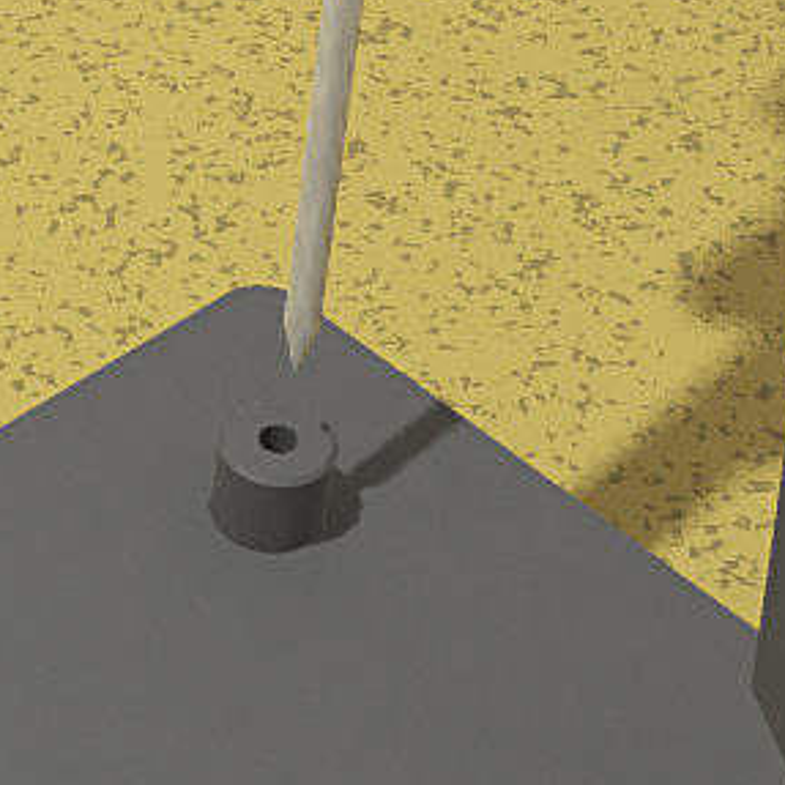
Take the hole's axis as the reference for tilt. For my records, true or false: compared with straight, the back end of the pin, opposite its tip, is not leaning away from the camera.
False
